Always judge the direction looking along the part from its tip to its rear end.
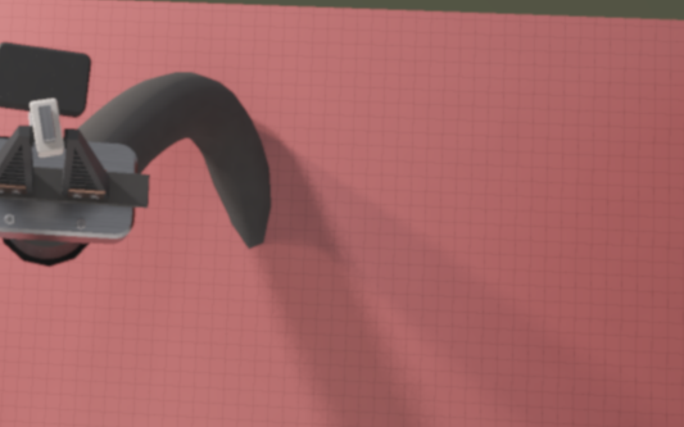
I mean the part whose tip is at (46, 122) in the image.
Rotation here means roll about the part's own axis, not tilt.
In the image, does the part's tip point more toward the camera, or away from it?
toward
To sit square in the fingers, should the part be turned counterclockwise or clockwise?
clockwise
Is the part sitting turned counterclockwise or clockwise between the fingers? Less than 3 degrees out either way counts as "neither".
counterclockwise
